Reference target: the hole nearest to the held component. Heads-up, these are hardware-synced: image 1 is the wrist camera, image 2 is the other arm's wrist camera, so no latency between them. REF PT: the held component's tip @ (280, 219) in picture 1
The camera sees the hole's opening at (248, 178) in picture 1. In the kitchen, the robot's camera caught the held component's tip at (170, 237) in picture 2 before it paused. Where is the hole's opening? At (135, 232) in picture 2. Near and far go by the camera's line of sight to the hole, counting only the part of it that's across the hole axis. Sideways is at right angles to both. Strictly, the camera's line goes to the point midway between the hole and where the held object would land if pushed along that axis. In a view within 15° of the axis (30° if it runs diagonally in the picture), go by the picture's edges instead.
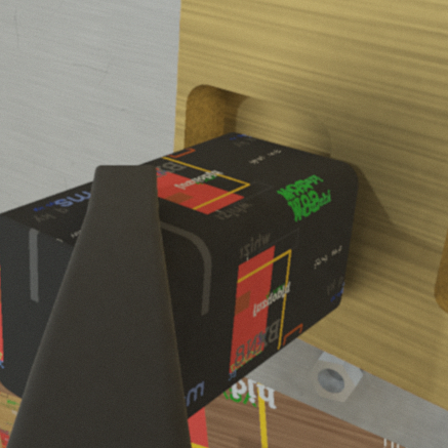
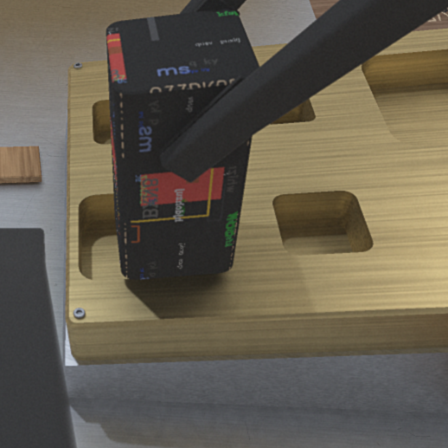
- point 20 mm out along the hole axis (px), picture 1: (205, 201)
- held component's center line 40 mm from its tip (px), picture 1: (188, 268)
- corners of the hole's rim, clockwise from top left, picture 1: (187, 78), (335, 120), (312, 282), (179, 225)
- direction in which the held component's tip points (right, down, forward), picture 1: [0.66, -0.26, 0.70]
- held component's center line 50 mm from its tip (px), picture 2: (175, 134)
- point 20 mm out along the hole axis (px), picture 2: (135, 198)
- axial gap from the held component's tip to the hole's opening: 0.3 cm
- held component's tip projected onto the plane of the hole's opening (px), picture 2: (170, 243)
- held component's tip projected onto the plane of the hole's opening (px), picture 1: (287, 215)
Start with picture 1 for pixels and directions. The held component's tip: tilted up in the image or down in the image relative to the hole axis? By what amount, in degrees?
down, 2.1 degrees
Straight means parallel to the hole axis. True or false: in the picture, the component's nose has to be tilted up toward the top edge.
True
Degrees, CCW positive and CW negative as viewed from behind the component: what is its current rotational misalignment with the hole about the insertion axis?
2.2°
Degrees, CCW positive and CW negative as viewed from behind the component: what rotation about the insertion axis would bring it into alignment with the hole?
-2.2°
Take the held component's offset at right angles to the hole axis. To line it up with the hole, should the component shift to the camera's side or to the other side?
the other side
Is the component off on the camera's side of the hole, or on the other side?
the camera's side
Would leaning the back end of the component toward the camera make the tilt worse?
Yes
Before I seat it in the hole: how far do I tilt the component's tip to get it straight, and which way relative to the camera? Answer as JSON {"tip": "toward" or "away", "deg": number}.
{"tip": "toward", "deg": 2.2}
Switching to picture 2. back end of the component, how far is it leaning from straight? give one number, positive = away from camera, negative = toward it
+3.0°
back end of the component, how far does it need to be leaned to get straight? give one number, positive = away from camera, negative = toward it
-3.0°
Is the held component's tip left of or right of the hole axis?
right
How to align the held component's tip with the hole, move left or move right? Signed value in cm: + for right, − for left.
-1.4
